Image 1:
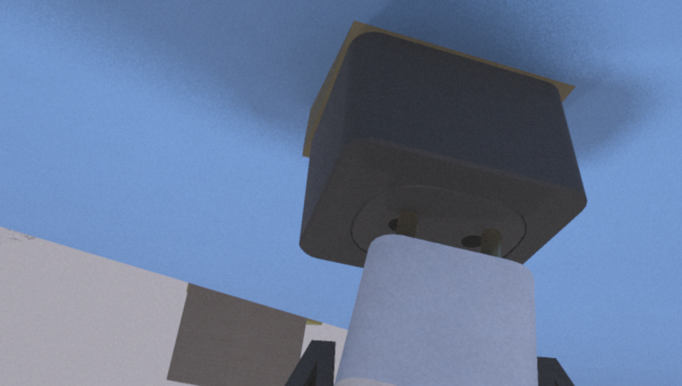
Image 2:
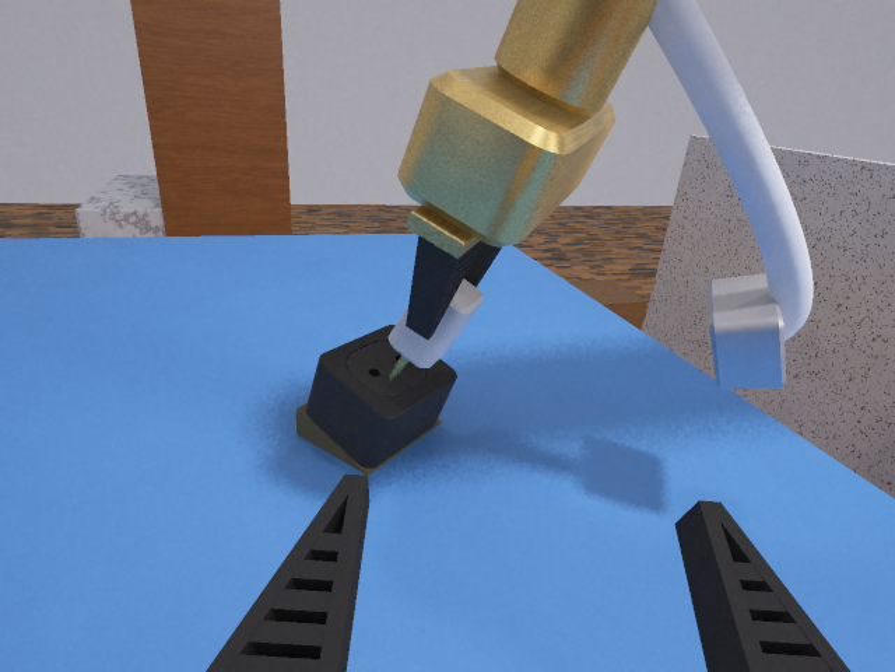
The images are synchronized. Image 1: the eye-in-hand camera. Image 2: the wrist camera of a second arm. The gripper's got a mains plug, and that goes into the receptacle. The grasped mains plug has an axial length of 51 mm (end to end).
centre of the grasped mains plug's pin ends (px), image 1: (450,224)
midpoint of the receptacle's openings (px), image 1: (436,233)
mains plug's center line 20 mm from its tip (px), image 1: (442,292)
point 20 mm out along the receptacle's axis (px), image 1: (440,309)
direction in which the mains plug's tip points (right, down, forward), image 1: [0.22, -0.65, 0.73]
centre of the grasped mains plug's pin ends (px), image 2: (400,371)
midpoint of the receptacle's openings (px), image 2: (387,365)
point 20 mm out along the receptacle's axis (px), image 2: (399,334)
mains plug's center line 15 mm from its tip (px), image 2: (415,348)
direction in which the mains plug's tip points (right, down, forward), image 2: [-0.52, 0.73, 0.44]
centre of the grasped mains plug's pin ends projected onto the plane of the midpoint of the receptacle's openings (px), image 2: (398,374)
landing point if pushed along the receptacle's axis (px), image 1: (449,216)
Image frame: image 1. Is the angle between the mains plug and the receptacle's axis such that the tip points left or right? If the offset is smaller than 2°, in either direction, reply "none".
right
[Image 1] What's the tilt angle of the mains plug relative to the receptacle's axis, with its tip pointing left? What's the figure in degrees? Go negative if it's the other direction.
-7.5
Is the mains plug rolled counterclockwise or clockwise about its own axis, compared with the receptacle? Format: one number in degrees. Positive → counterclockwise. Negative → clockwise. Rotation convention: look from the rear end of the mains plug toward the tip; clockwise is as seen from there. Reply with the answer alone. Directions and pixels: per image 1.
12.6
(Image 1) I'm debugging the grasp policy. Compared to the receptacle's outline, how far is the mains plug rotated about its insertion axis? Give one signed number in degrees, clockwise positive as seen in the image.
-12.6°
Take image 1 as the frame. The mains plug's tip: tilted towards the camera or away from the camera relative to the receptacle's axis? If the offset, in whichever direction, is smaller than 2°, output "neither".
away
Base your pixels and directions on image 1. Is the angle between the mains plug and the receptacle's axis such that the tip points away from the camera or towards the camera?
away
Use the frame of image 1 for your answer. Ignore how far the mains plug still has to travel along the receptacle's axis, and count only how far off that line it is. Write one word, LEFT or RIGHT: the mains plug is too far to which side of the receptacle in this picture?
RIGHT
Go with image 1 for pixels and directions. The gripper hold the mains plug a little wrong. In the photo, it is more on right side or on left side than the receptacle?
Right side
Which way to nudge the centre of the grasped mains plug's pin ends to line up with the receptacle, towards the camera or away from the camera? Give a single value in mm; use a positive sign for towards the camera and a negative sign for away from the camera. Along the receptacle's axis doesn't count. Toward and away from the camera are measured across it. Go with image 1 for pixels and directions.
-6.6
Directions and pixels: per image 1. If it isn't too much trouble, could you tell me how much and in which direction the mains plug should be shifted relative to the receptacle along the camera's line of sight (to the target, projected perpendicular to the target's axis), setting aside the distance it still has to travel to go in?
6.6 mm away from the camera
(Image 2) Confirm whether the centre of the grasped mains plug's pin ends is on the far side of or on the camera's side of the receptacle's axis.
camera's side
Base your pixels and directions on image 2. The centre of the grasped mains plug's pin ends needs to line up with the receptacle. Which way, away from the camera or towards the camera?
away
